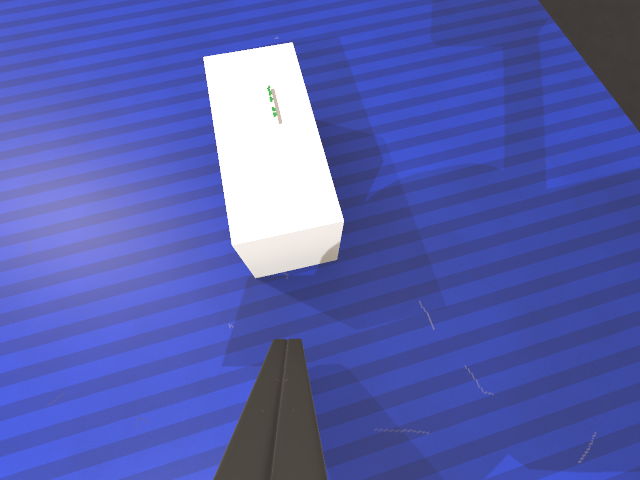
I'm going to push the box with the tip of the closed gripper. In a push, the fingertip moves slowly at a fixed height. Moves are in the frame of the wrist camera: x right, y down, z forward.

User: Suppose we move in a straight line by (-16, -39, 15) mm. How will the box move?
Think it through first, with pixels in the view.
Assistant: The push goes from (288, 350) to (253, 247).
In the view, it goes mostly up.
The center of mass is at (273, 163). Projected to the push's height, it's at (276, 175).
The push's line passes left of the center of mass.
Pushing up, left of the center of mass, turns it clockwise.
Answer: It slides, and turns clockwise by about 10° (seen from above).

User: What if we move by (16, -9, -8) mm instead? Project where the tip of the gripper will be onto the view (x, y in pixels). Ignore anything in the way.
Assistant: (330, 333)

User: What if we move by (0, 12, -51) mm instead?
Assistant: (267, 477)

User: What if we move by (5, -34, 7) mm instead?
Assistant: (302, 259)
